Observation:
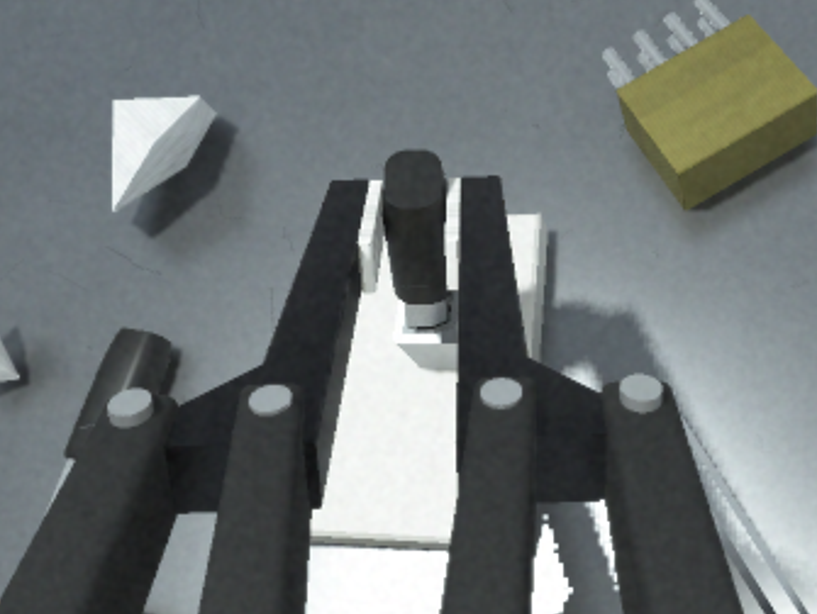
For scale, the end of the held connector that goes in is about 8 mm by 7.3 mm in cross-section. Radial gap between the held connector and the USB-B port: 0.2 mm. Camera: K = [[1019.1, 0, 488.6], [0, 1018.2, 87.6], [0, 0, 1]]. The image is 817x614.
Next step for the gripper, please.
Swing the held connector's tail end 13.2° to the left and 8.6° toward the bottom of the picture, pivoting on its tip. Twist it 7.7° clockwise, as seen from its tail end. Move the held connector 0.7 mm toward the top of the picture. Then slide it straight in.

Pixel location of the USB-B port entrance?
(431, 306)

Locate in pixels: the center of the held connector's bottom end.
(427, 308)

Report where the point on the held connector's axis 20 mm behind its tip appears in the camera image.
(420, 248)

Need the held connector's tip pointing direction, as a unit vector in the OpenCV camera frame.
[0.01, 0.67, 0.74]

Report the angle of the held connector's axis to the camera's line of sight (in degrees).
30.3

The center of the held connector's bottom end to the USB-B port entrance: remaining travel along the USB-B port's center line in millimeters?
1.3 mm

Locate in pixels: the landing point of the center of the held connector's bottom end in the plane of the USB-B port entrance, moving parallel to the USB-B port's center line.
(429, 310)

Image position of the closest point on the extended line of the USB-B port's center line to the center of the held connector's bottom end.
(429, 304)

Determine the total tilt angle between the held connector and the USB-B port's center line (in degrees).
15.8
